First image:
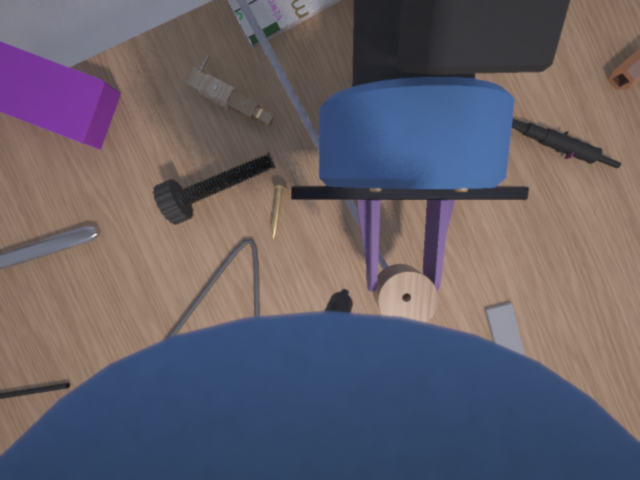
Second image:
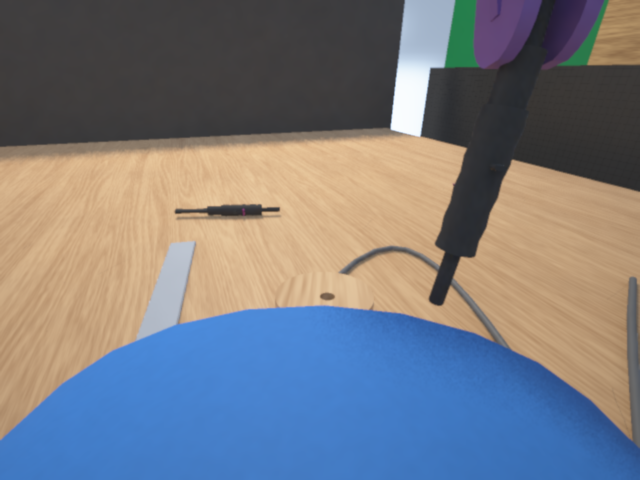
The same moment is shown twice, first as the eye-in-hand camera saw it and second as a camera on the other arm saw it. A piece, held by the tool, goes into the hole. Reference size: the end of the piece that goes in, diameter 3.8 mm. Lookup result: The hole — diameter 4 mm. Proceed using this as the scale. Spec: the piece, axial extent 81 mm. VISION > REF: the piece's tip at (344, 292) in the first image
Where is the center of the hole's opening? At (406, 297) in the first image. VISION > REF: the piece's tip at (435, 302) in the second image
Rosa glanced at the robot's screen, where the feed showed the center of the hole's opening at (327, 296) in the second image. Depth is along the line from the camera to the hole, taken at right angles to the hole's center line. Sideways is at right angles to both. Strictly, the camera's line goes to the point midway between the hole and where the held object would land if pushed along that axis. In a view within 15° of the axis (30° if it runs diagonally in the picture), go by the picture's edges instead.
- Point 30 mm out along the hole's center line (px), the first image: (428, 323)
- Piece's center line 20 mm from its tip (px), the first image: (339, 307)
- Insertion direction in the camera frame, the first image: [0.01, -0.13, 0.99]
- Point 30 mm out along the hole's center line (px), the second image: (330, 181)
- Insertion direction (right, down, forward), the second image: [-0.01, 0.94, 0.35]
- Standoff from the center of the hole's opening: 0.4 mm
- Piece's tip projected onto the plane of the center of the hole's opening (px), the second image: (435, 303)
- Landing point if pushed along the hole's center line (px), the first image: (344, 292)

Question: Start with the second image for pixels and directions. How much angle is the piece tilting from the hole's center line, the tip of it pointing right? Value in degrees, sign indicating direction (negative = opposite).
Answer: -9.6

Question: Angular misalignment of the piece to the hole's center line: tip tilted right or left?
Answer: Left

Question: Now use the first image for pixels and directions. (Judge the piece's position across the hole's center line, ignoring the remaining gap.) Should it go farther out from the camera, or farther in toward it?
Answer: Farther out from the camera, 15.2 mm.

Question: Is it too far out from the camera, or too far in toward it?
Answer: Too far in toward the camera, 15.2 mm.
